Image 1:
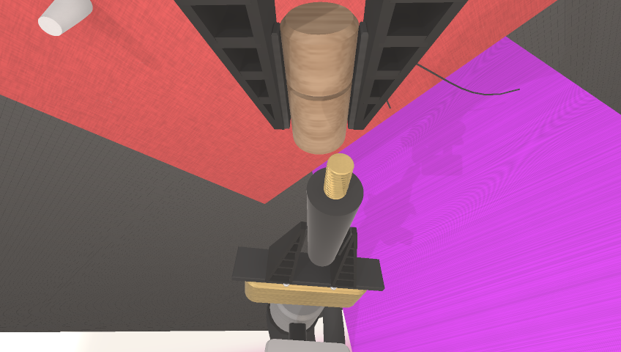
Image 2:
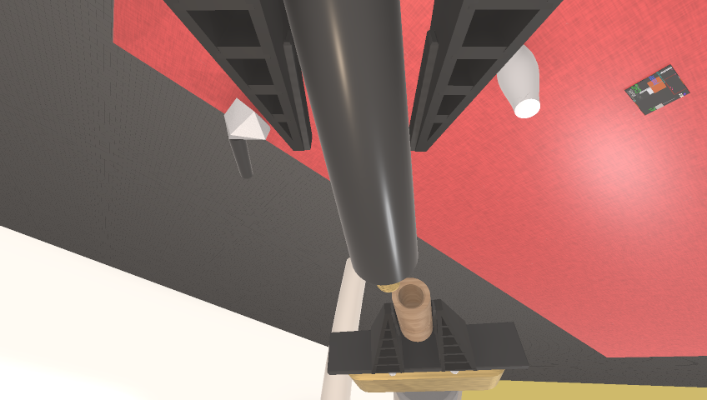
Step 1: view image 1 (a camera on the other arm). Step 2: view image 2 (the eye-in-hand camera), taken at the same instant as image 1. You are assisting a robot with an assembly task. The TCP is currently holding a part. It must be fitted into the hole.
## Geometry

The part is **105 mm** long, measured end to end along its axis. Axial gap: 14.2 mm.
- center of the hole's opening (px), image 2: [410, 294]
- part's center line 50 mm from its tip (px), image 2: [373, 192]
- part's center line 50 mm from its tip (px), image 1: [328, 219]
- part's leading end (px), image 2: [388, 281]
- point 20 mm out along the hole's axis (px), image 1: [319, 170]
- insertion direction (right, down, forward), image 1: [-0.03, -0.56, -0.83]
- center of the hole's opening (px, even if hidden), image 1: [319, 134]
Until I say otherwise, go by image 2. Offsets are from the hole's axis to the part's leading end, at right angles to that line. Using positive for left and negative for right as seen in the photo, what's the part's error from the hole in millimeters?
+7.8 mm
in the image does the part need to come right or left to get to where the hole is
right
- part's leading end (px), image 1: [340, 163]
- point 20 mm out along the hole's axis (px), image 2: [406, 270]
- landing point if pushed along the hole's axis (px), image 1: [343, 135]
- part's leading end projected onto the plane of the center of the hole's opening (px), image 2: [392, 297]
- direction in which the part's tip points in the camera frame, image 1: [0.03, -0.55, -0.83]
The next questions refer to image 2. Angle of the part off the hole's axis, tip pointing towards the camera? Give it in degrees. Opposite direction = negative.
0
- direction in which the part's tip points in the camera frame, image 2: [0.17, 0.71, 0.69]
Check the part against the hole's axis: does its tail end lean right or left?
right
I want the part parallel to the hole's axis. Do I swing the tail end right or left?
left
